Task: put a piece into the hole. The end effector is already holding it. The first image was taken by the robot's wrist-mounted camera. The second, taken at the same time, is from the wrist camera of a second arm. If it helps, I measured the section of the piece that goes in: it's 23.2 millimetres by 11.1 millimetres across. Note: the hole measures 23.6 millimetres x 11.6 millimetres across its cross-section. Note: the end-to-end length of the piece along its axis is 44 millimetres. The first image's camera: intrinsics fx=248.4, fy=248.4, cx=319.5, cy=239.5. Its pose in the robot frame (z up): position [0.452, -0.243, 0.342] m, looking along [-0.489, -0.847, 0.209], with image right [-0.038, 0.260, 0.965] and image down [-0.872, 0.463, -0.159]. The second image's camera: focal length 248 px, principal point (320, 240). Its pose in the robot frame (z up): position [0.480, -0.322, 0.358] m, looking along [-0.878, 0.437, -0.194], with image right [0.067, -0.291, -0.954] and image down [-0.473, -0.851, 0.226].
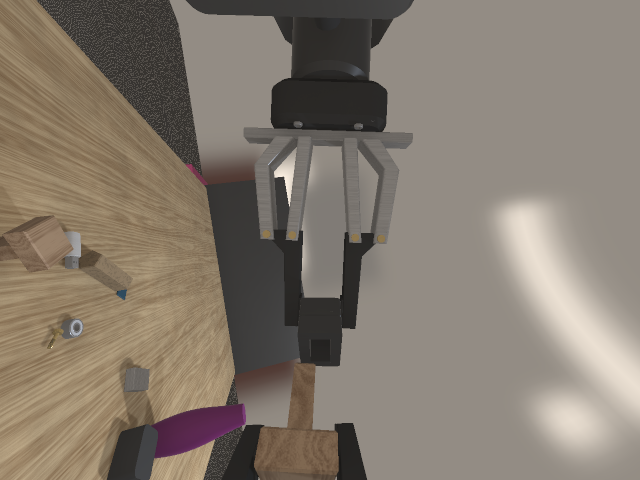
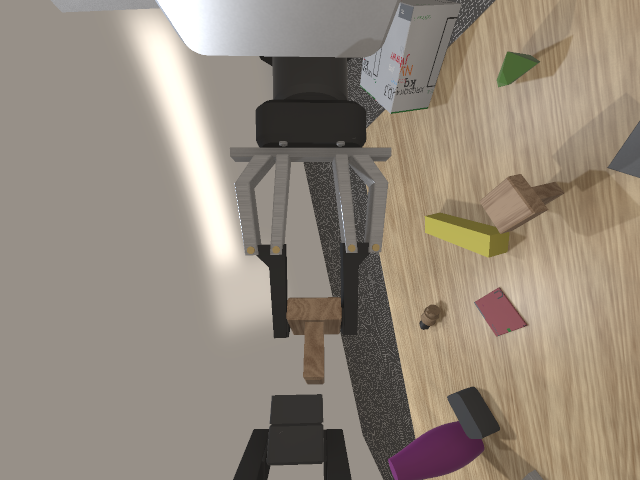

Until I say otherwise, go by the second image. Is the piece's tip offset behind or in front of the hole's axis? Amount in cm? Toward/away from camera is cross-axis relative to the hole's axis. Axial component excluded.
Behind, 0.83 cm
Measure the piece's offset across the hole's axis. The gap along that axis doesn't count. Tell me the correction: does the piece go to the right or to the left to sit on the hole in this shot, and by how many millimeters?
To the left, 8.5 millimeters
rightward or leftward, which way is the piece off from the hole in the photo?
rightward
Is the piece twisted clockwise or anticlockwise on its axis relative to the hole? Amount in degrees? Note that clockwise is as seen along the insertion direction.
Clockwise, 3.3 degrees
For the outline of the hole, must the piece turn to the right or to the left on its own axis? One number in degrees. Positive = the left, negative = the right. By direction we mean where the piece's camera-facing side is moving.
-3.3
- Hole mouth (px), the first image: (320, 350)
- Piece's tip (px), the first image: (305, 372)
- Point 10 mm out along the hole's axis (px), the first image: (319, 369)
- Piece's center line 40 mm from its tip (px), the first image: (297, 467)
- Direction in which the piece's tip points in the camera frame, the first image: [0.04, -0.61, 0.79]
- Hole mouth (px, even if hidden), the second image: (298, 398)
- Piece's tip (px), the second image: (314, 382)
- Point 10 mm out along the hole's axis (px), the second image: (299, 376)
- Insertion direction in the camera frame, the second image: [0.02, 0.80, -0.59]
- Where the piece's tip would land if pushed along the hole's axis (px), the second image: (314, 398)
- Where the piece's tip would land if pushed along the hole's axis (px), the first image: (305, 358)
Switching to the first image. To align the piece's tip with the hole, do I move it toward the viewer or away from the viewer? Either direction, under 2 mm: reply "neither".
Toward
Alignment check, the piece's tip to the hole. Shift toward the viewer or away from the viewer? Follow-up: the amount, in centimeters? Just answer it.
Toward, 0.88 cm
